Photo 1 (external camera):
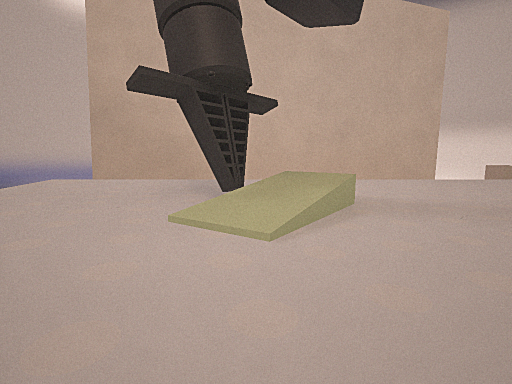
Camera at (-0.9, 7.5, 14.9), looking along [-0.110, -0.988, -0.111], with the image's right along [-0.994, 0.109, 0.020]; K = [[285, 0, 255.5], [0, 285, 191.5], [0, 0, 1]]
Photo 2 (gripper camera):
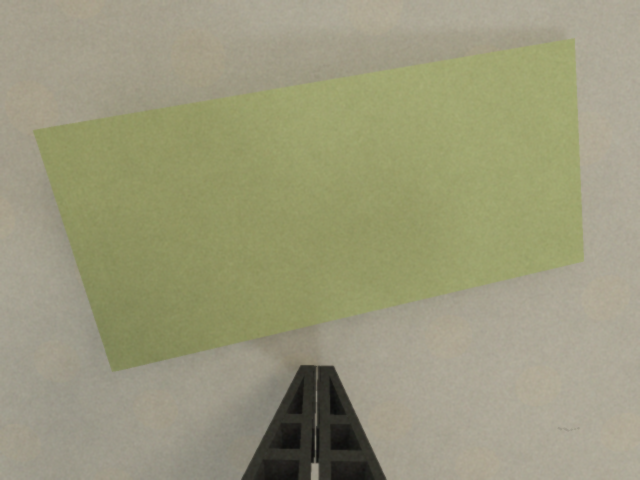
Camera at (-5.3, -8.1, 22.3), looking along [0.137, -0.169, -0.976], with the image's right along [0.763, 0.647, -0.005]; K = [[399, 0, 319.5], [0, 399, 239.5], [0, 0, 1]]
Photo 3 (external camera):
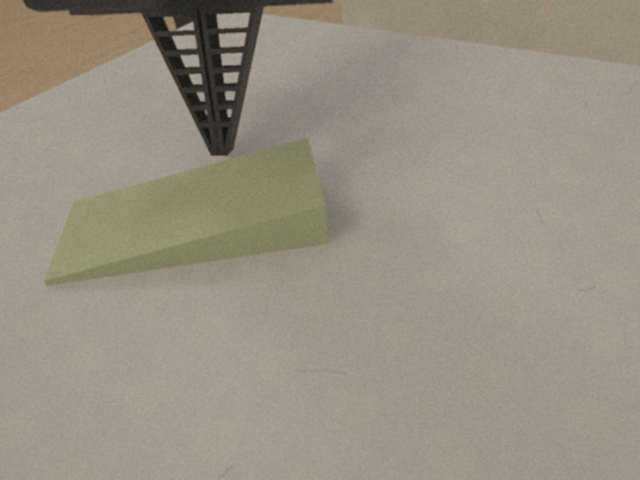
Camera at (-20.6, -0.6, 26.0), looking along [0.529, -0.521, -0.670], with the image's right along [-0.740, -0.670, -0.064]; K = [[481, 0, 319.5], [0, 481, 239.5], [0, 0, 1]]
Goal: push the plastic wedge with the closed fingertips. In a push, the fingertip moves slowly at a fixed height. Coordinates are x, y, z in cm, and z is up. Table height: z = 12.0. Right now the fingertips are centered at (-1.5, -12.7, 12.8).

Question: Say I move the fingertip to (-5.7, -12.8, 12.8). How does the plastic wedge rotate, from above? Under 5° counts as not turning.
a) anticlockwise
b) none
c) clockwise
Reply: c

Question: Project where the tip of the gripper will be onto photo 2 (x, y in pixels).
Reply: (187, 286)

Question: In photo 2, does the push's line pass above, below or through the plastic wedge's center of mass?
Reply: Below it
